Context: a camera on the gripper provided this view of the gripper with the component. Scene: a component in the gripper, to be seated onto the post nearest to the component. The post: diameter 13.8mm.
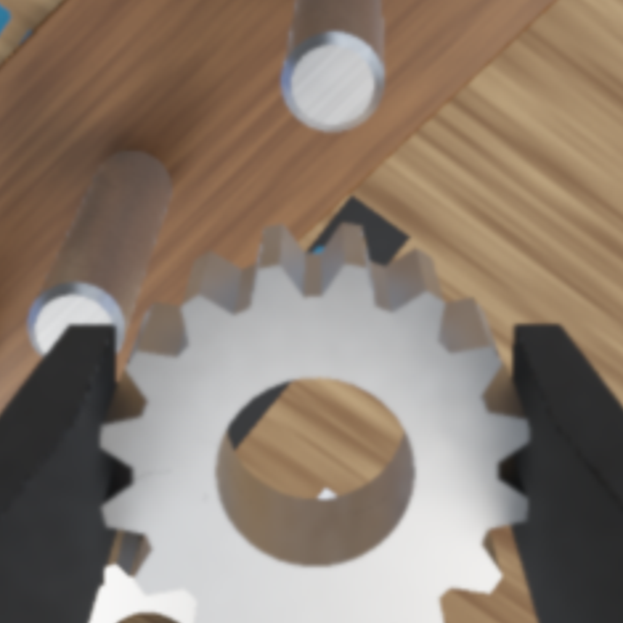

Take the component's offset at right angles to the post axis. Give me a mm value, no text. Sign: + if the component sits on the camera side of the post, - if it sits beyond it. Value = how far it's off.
-12.8
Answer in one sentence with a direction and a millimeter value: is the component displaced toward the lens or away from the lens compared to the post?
It is displaced 12.8 mm away from the lens.
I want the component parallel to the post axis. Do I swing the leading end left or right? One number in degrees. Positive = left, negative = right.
-1
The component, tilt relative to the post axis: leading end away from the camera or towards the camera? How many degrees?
Away, 8°
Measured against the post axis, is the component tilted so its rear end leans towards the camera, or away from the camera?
Towards
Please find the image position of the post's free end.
[332, 85]
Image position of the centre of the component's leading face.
[315, 412]
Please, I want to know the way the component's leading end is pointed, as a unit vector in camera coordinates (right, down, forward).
[0.00, -0.18, 0.98]
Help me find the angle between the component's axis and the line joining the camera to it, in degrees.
19°
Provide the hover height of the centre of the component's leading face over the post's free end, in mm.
69.6 mm
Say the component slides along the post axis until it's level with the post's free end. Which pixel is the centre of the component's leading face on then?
[331, 177]
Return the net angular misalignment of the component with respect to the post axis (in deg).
8°
